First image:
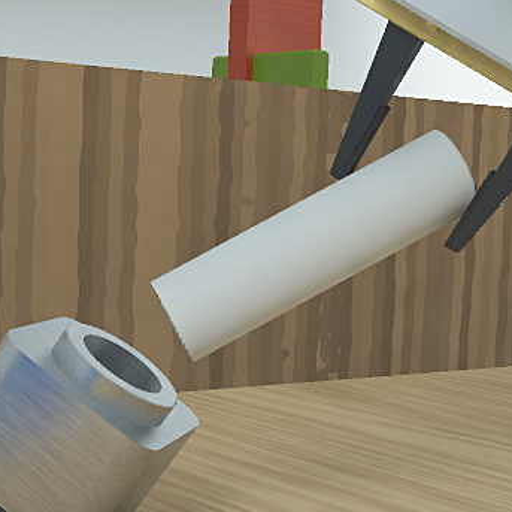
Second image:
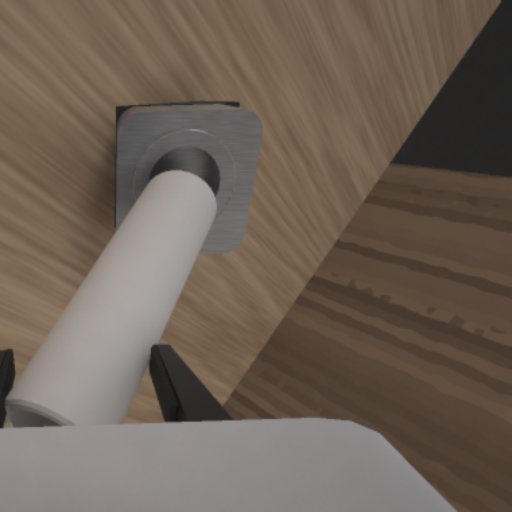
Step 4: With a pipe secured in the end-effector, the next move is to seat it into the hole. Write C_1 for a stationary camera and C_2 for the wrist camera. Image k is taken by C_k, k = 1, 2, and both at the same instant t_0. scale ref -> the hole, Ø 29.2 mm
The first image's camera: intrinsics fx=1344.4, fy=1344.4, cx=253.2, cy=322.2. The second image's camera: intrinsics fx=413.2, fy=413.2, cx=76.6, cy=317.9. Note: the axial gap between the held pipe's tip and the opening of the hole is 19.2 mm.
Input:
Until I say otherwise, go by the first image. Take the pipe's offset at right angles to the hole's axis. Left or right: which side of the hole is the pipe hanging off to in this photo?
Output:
right
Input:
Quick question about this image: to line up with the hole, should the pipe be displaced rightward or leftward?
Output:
It should be displaced leftward.
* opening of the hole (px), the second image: (183,184)
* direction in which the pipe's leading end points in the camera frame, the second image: [0.44, -0.70, 0.56]
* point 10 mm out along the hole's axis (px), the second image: (187,189)
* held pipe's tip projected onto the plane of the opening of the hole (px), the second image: (172,193)
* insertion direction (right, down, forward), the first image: [-0.58, 0.79, 0.22]
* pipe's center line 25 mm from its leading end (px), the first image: (242,283)
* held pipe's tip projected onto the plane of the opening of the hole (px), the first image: (137,370)
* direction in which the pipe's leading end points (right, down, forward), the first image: [-0.88, 0.48, -0.07]
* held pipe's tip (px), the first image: (172,322)
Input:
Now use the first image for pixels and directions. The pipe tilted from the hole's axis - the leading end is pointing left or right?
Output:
left
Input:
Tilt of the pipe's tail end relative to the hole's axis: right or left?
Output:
right
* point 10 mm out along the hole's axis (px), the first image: (141,338)
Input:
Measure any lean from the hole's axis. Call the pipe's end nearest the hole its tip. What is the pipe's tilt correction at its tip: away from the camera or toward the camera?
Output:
The tip needs 16° away from the camera.
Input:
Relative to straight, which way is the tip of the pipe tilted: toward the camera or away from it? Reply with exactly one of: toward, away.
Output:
toward
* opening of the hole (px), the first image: (123,363)
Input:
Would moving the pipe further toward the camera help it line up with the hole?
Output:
Yes
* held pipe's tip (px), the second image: (178,205)
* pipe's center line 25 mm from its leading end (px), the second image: (156,245)
